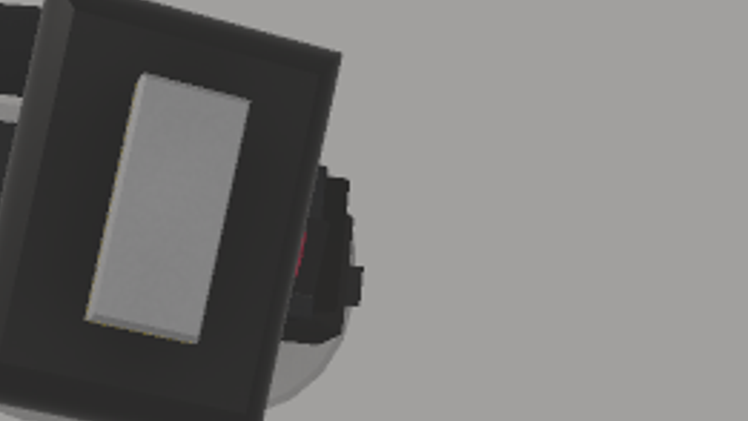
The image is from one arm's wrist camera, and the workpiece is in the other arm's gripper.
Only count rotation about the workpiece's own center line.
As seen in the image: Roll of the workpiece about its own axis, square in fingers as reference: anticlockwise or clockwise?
clockwise
